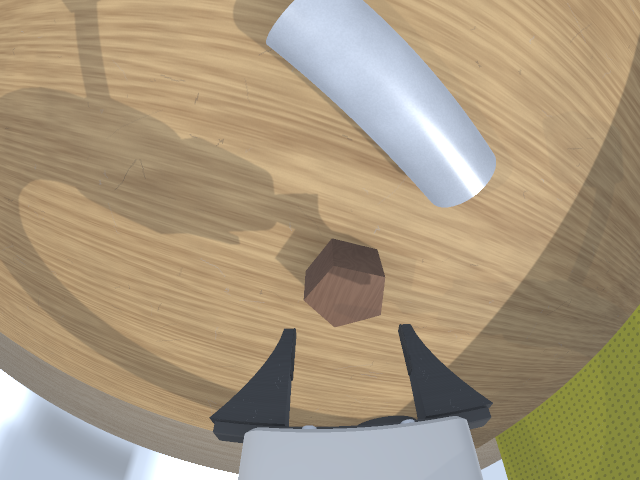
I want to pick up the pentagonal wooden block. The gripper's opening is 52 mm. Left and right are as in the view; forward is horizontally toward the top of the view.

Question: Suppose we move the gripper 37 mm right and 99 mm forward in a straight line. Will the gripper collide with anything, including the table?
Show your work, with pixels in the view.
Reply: Path of the gripper's tip: [347, 330] to [462, 129]
Height above the table: 54 mm to 54 mm
Nothing is in the way.
Answer: No.
